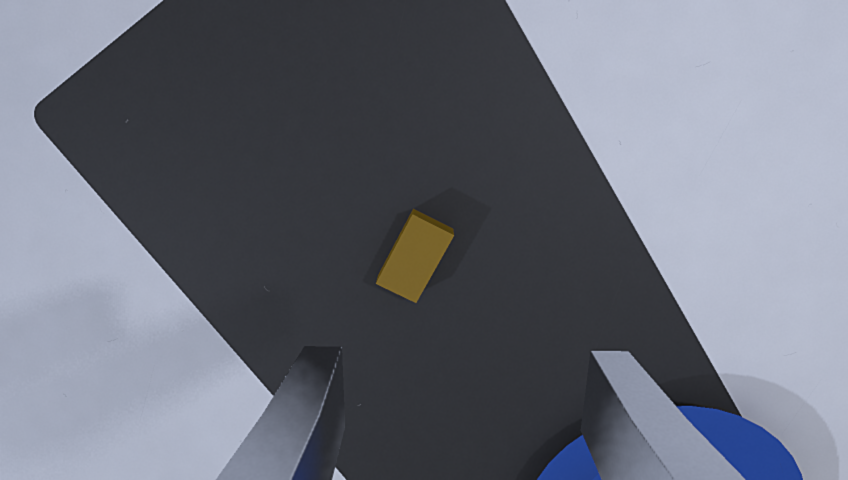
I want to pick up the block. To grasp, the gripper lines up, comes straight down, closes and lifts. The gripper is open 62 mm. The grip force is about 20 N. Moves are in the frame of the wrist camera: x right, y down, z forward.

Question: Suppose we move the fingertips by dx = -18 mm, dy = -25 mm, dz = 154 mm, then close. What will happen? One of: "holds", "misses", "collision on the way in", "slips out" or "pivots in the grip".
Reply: holds
